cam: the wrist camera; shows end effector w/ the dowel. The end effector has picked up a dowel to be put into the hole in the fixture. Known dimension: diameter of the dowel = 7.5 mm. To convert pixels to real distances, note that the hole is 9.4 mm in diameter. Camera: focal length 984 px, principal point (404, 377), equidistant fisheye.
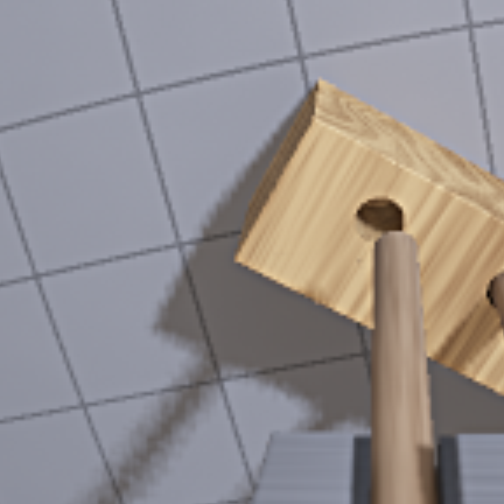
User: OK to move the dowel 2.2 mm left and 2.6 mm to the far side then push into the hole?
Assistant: No. Tilt the dowel's rear end 2.2° right and 2.9° to the near side, pivoting on its tip. Then make that move, and slide it straight in.
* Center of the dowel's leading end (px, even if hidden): (395, 249)
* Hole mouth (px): (379, 221)
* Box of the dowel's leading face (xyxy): [375, 231, 415, 267]
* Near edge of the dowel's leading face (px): (393, 231)
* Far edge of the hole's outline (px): (382, 244)
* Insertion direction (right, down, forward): [-0.05, -0.49, 0.87]
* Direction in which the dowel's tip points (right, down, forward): [-0.02, -0.54, 0.84]
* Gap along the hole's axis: 21.4 mm
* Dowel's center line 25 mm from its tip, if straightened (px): (403, 315)
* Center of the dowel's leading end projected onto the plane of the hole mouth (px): (390, 207)
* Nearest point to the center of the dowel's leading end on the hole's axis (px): (383, 265)
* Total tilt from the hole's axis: 3.6°
